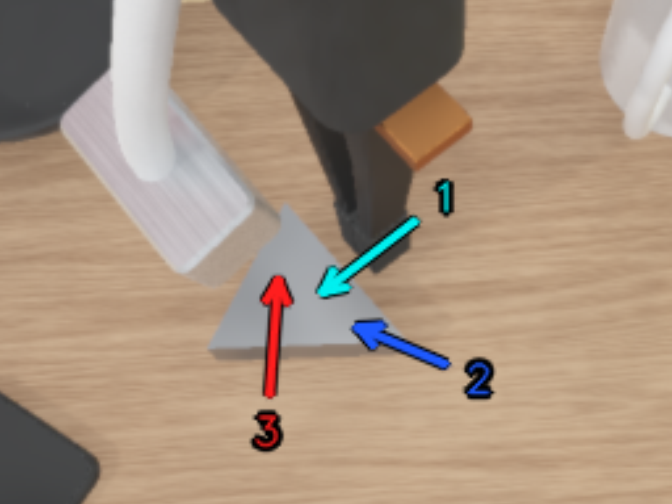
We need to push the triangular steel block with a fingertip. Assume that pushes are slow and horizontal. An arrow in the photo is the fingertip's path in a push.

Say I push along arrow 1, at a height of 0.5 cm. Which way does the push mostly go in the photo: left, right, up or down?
left

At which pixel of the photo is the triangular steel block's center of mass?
(303, 303)

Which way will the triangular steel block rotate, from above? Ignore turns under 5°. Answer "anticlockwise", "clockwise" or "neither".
neither
